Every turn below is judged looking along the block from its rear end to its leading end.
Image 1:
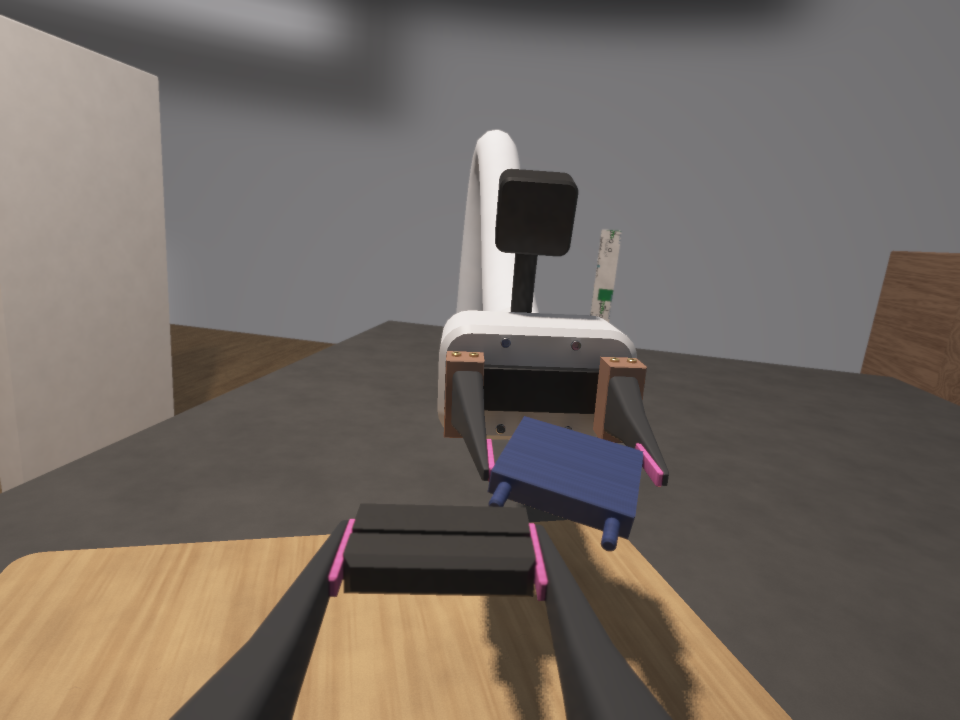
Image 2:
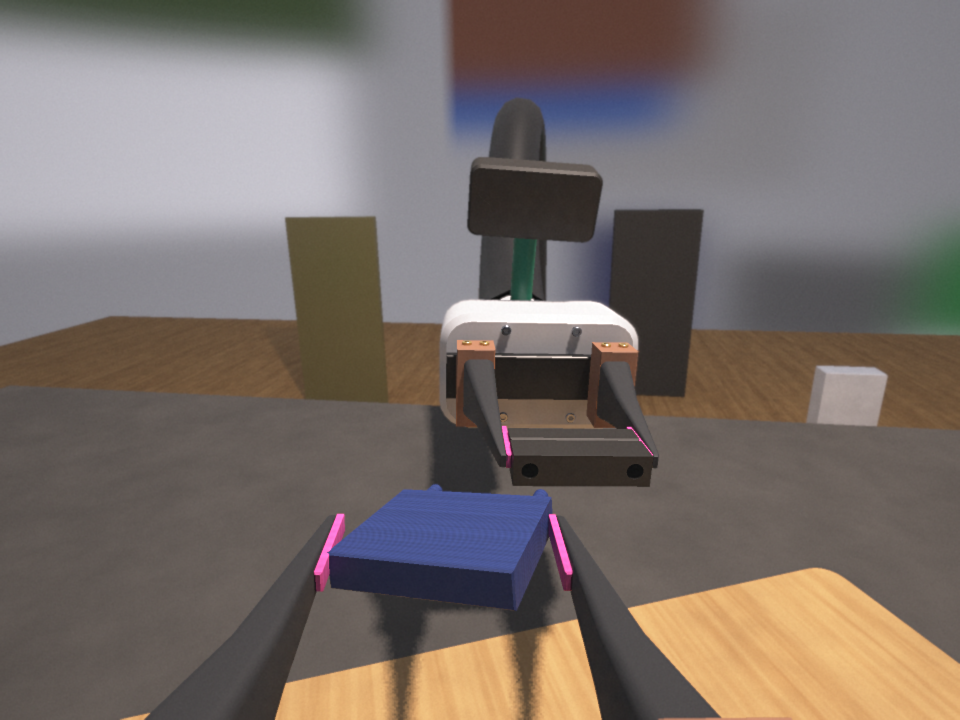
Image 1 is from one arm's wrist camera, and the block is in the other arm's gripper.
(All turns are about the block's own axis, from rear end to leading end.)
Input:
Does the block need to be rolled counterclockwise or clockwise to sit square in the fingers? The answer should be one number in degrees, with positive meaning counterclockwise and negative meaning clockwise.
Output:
-5.8
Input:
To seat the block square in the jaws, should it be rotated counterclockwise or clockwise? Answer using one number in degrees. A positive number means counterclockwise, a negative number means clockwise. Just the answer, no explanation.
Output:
-5.8
